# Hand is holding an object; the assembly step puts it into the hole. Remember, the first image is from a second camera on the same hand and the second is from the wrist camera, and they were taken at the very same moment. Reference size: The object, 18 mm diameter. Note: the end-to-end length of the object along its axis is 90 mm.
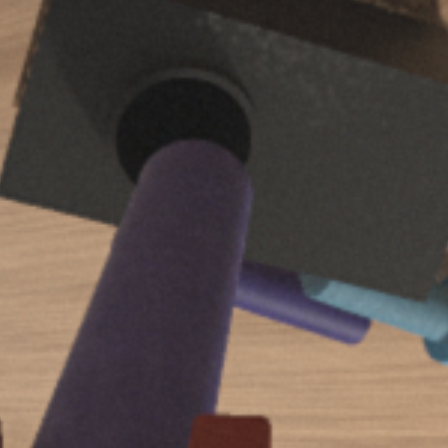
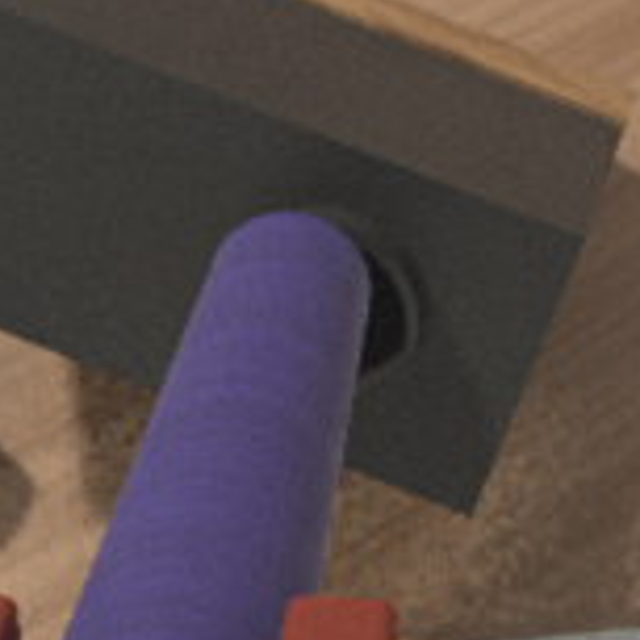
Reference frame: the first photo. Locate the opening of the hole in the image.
(184, 141)
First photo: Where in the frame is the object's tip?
(195, 192)
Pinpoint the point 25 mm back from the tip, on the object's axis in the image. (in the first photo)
(175, 263)
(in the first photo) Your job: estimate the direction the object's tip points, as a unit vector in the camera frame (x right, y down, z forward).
[-0.01, -0.34, 0.94]
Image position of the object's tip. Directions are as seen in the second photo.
(290, 286)
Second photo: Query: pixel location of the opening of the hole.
(316, 319)
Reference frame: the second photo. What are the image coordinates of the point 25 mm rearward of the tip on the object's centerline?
(262, 385)
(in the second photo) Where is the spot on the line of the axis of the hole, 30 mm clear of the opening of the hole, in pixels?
(242, 435)
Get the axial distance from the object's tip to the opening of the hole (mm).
6.0
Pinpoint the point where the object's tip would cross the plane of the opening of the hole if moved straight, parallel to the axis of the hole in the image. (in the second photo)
(303, 267)
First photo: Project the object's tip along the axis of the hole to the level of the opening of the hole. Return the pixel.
(193, 177)
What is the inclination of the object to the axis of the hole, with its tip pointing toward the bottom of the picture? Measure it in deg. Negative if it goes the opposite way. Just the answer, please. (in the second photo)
-1
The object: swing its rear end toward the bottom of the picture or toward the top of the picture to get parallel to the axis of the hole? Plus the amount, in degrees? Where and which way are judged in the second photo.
1° up
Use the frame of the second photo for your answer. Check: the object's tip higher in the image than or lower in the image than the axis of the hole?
Higher
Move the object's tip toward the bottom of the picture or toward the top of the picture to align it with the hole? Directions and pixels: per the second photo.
Down
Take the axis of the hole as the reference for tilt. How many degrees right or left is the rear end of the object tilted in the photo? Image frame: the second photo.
9° right.
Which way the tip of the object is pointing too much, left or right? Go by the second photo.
It points too much to the left.
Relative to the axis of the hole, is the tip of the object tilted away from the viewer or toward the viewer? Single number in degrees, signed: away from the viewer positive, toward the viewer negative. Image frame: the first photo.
+1
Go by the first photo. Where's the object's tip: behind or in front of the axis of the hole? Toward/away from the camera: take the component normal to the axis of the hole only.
Behind
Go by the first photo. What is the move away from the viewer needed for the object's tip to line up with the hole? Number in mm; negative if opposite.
-6.5
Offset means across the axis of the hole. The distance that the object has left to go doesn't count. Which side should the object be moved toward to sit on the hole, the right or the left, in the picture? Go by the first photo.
left
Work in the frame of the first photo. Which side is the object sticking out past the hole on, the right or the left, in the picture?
right
